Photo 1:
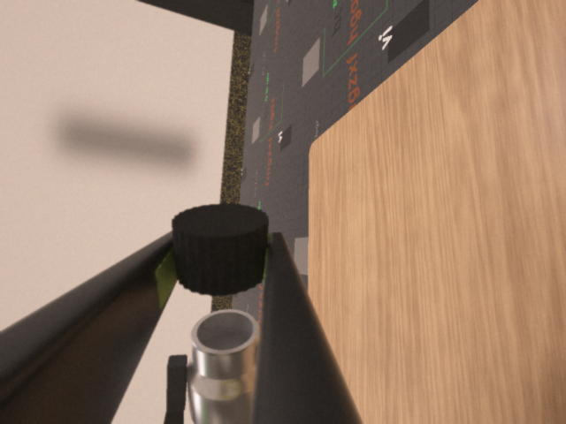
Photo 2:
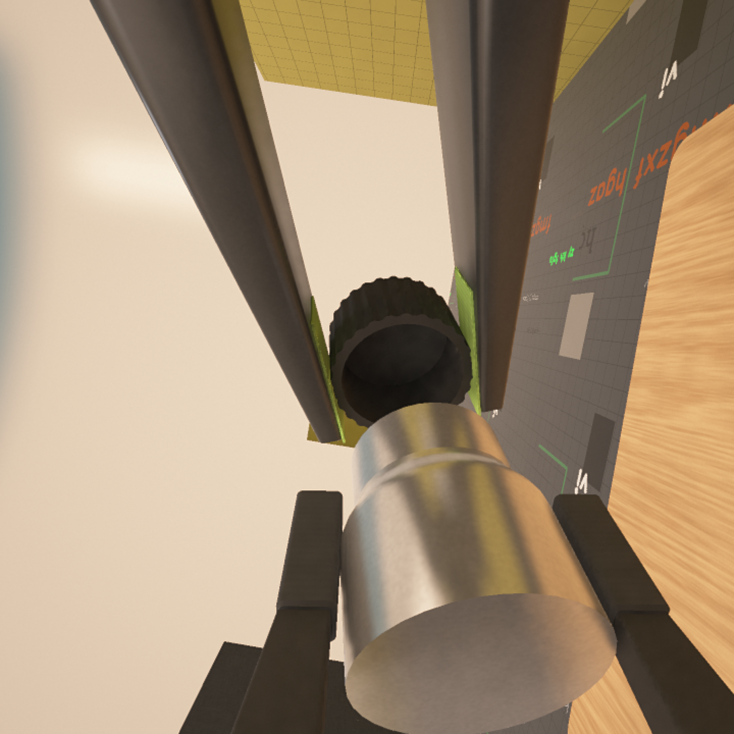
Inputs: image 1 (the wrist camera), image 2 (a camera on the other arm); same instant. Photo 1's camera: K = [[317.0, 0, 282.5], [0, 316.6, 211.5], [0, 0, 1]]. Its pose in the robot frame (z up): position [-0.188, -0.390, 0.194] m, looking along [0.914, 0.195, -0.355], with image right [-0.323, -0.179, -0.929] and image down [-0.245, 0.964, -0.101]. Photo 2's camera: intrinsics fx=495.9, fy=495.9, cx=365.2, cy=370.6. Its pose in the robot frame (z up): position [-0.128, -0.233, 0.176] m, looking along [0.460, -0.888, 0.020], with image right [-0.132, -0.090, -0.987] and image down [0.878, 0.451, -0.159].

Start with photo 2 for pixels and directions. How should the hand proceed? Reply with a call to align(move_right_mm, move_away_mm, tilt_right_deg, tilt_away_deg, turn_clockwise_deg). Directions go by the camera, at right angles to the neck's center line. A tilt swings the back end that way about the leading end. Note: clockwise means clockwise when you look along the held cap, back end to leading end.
align(0.0, 0.2, 0, 0, 0)
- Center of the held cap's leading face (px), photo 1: [223, 270]
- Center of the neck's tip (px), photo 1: [225, 329]
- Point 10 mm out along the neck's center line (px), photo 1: [224, 309]
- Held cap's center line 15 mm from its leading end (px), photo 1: [222, 235]
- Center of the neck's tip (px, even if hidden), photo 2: [424, 460]
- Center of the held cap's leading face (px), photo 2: [402, 378]
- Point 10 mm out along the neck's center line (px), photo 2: [415, 427]
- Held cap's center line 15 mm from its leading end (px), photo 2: [394, 347]
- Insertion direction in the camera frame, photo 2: [0.08, 0.54, -0.84]
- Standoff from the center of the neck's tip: 28.5 mm
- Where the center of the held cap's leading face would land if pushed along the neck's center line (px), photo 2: [424, 459]
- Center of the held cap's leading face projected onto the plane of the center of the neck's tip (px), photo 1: [225, 329]
